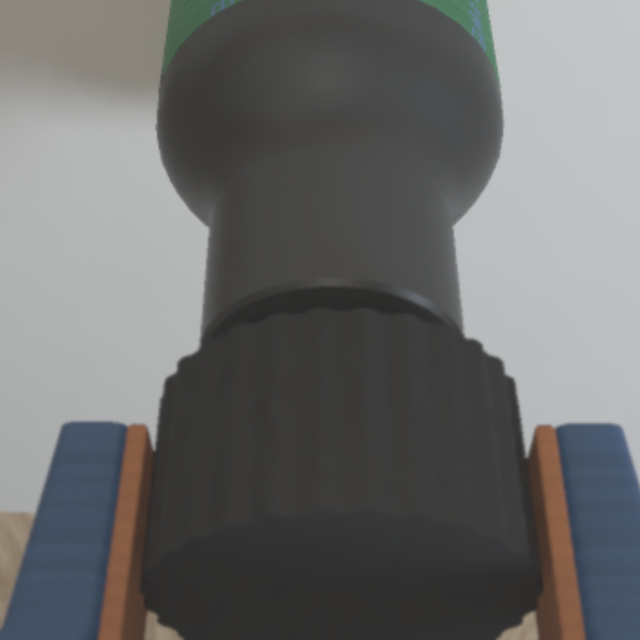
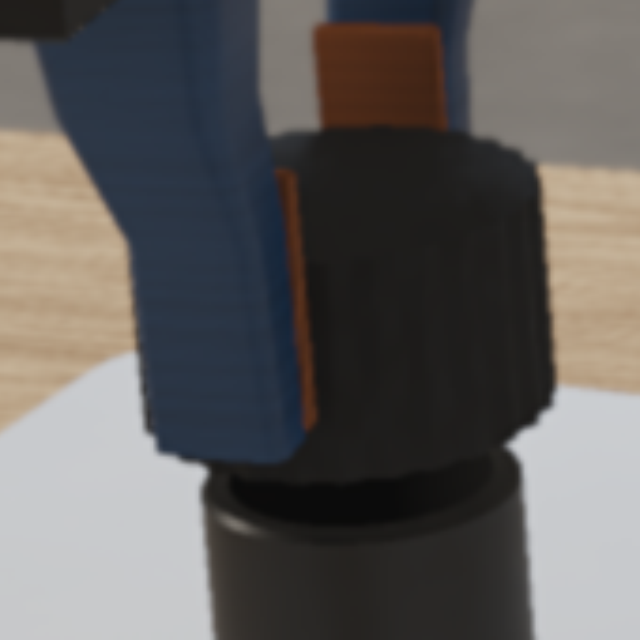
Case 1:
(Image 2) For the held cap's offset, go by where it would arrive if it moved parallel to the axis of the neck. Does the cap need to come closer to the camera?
Yes.
